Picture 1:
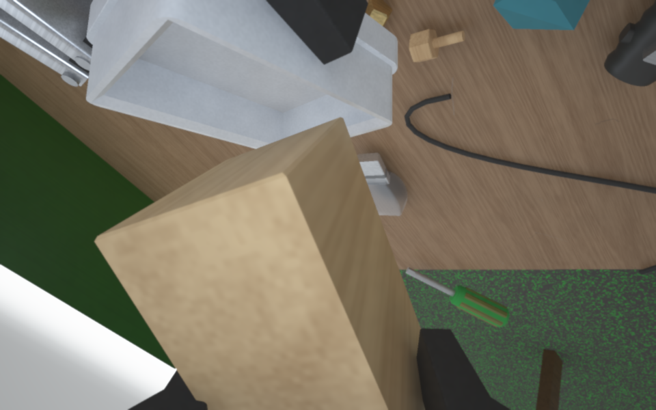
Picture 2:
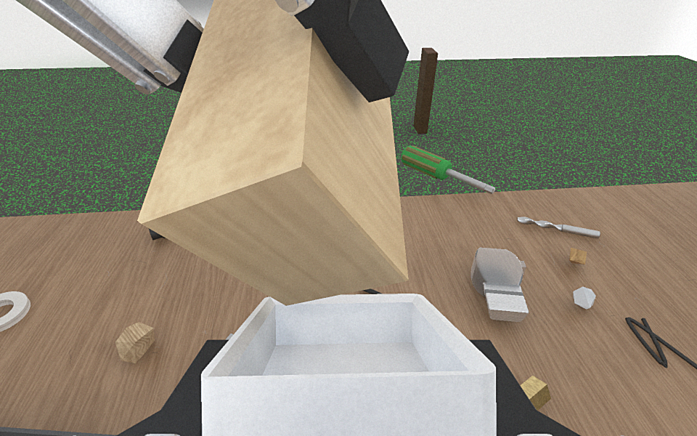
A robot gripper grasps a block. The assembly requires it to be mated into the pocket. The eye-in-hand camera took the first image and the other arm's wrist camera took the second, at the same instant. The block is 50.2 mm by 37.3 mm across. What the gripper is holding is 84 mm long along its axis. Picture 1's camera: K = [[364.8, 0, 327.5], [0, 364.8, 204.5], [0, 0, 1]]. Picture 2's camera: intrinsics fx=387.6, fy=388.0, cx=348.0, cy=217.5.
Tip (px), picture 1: [244, 164]
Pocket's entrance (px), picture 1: [247, 113]
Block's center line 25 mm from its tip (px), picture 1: [289, 261]
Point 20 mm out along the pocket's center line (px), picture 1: [243, 189]
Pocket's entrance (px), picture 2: [346, 322]
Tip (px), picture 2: [291, 256]
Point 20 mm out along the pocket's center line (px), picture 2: [345, 240]
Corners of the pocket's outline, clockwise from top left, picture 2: [275, 298], [411, 295], [474, 365], [223, 371]
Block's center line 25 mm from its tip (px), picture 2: [298, 170]
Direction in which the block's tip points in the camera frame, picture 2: [0.01, 0.83, -0.55]
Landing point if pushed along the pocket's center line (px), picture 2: [292, 332]
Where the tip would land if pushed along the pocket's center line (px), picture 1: [248, 89]

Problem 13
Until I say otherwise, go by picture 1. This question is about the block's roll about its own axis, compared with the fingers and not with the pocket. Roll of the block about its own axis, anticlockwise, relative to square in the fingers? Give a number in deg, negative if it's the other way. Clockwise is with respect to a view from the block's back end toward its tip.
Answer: 11

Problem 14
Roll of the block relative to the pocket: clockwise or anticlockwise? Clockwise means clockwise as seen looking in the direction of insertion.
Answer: Clockwise

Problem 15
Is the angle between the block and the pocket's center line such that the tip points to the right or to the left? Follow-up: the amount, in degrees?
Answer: 28° left

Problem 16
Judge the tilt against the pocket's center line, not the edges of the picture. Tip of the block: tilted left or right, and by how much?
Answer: Left by 28°

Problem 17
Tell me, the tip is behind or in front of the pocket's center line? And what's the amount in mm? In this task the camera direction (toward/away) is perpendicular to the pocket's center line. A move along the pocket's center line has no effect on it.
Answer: 14.3 mm in front

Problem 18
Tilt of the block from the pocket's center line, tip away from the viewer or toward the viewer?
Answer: Toward
